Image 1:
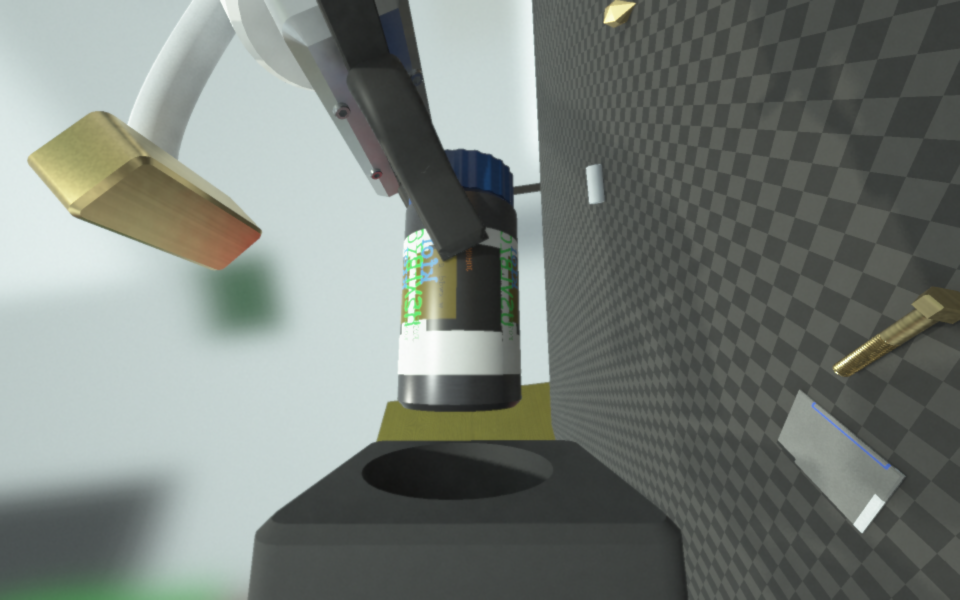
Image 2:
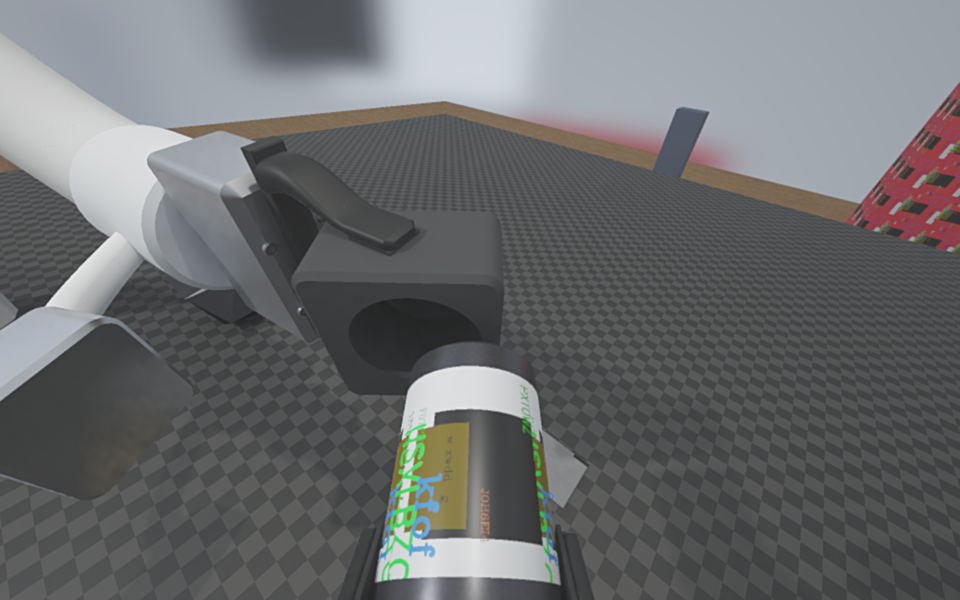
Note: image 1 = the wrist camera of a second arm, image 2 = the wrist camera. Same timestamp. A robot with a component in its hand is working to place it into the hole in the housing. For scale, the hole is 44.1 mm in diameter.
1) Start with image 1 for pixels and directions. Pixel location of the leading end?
(460, 405)
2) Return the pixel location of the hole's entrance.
(458, 463)
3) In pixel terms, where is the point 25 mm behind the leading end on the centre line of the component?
(460, 322)
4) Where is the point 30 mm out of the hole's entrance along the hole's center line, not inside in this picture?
(460, 337)
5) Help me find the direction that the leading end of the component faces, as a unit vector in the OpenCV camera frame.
[0.00, 0.98, -0.20]
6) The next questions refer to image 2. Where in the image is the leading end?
(473, 374)
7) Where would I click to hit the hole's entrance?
(417, 344)
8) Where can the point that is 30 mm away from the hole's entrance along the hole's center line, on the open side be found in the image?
(400, 435)
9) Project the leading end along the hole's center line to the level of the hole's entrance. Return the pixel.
(474, 344)
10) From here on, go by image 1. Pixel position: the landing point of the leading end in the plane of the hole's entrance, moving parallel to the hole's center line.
(459, 445)
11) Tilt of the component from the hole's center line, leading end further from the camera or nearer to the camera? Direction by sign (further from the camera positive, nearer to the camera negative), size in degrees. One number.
-0.5
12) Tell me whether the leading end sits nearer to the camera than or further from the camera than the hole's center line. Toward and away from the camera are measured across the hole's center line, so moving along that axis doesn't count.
Further
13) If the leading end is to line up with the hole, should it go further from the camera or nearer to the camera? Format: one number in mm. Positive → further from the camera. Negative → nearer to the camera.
-19
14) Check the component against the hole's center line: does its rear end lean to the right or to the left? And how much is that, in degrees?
0.0°
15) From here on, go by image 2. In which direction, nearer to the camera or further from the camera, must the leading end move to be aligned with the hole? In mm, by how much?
3 mm further
